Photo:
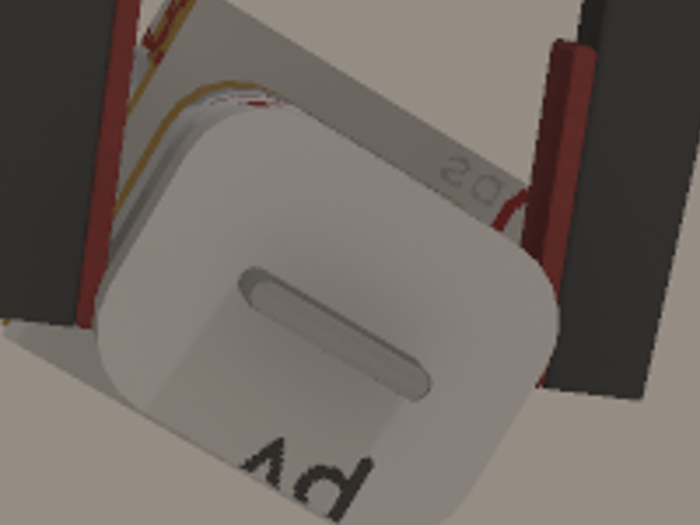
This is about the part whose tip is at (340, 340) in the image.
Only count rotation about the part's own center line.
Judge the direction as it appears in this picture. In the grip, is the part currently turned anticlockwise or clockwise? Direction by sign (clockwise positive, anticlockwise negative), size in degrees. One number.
23
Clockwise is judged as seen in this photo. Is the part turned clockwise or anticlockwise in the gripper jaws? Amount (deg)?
Clockwise, 23°
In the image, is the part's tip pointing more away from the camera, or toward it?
Toward
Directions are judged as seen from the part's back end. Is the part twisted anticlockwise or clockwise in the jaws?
Anticlockwise
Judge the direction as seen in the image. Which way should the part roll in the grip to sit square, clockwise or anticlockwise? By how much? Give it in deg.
Anticlockwise, 23°
